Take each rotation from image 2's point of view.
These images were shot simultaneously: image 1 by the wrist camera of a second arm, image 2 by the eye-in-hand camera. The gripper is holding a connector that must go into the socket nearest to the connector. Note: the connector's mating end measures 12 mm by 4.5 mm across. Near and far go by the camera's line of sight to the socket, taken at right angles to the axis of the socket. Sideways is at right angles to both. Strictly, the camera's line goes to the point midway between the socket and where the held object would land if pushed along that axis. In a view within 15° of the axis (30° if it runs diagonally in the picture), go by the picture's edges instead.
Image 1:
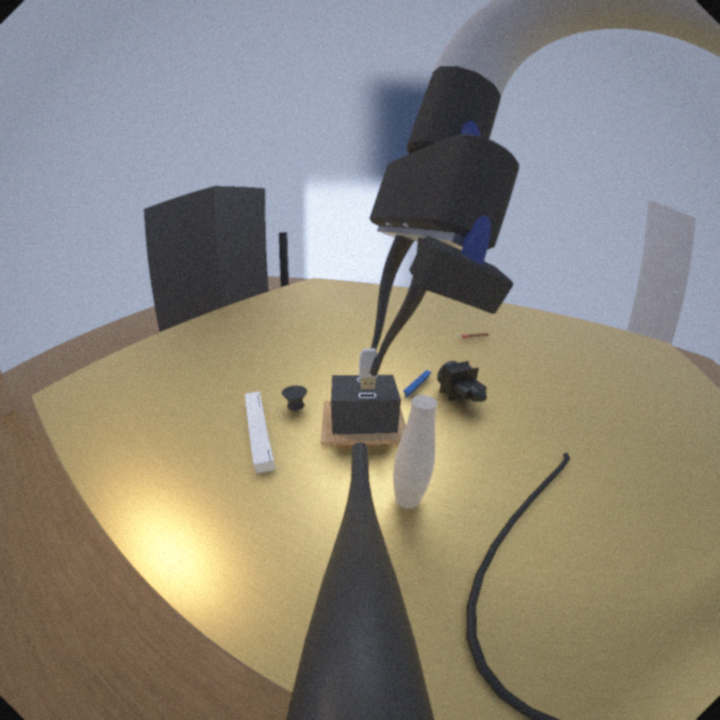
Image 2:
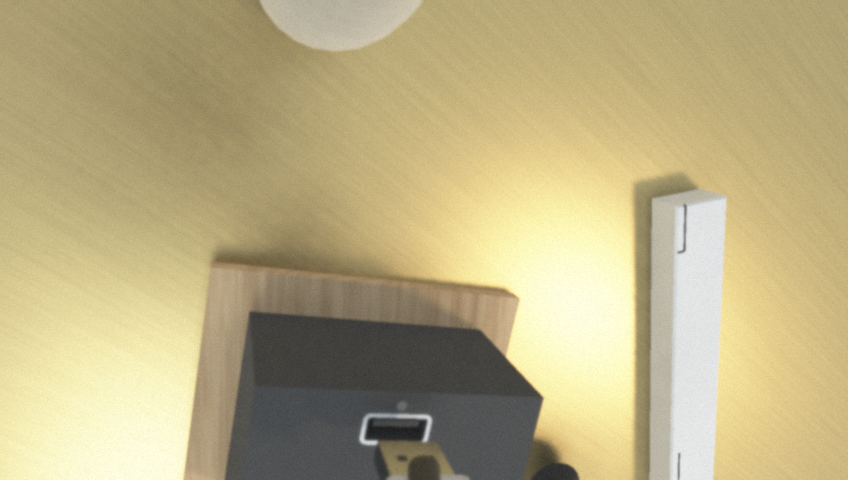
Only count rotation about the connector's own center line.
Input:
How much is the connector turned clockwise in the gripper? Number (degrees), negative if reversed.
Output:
12
